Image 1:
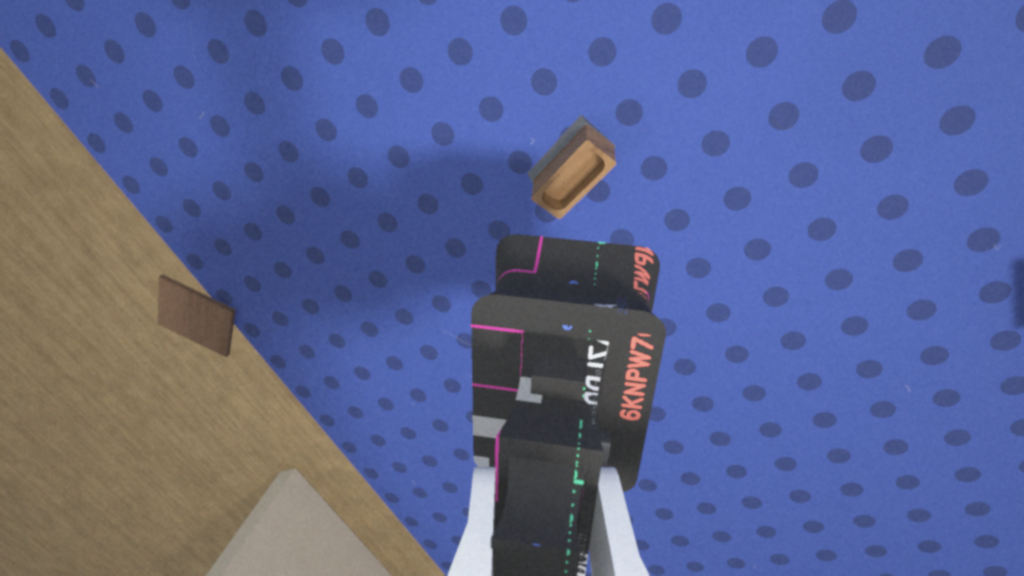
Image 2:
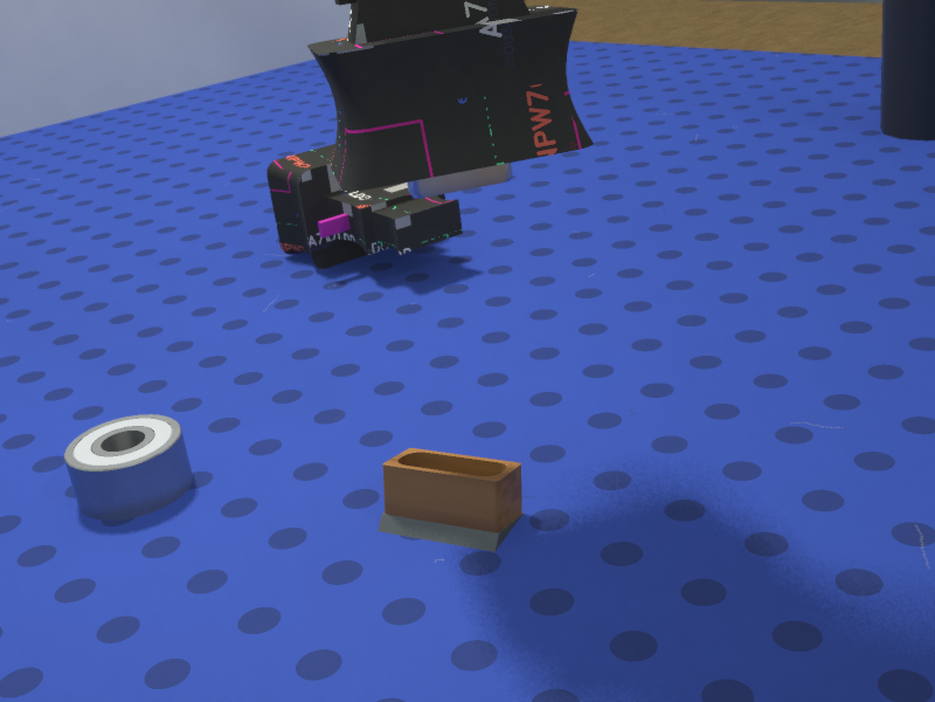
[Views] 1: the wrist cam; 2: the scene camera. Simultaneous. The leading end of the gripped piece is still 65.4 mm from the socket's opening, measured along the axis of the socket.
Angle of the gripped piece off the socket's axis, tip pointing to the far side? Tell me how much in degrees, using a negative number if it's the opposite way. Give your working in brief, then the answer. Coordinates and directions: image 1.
If it were straight, the gripped piece would be seen about 43° from end-on
It's seen about 35° from end-on
Its rear end leans 43 - 35 = 8° to the near side, so its tip points to the far side
=> 8
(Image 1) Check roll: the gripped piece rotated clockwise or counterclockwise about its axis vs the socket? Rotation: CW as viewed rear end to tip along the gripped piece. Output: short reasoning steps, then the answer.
Across its tip, its midline runs from (560, 314) to (584, 317)
Matched to the socket, that would run from (562, 308) to (581, 322)
So it's rolled about 37° counterclockwise
=> Counterclockwise
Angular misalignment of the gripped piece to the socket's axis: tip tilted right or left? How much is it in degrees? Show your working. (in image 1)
Tip at (572, 315)
50 mm back along its center line: (552, 452)
If it were straight, that would be at (571, 476)
The difference has a component of 18.4 px left
At about 4.78 px/mm, that's 18.4 / 4.78 = 3.8 mm
Its rear end leans asin(3.8 / 50) = 4° that way, so its tip points right
=> 4° right
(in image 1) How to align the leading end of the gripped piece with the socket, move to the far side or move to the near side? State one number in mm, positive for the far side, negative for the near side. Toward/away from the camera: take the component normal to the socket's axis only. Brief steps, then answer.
Image 1: tip at (572, 315), socket at (572, 181)
Image 2: tip at (461, 187), socket at (451, 463)
Let g be the gap along the axis, d the offset away from image 1's camera, and s the offset to the right in image 1
s ≈ 0.1 mm
In image 1 it looks 36.6 mm out along the axis: 0.51 g + 0.86 d = 36.6
In image 2 it looks 62.2 mm out along the axis: 0.95 g + 0.07 d + 0.32 s = 62.2
Solving: g = 65.2 mm, d = 3.9 mm
=> -3.9
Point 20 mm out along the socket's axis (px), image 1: (572, 212)
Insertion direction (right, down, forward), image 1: [0.08, -0.64, 0.76]
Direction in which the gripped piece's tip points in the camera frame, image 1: [0.17, -0.52, 0.84]
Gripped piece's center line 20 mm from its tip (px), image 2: (447, 98)
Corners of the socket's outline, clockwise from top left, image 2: (391, 463), (412, 450), (512, 464), (493, 478)
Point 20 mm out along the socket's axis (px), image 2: (449, 382)
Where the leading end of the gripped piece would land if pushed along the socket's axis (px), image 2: (467, 462)
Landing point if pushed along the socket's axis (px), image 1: (572, 191)
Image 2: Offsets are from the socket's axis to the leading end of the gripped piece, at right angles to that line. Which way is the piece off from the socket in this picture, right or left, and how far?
Right, 3.9 mm
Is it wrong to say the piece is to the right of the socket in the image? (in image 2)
No
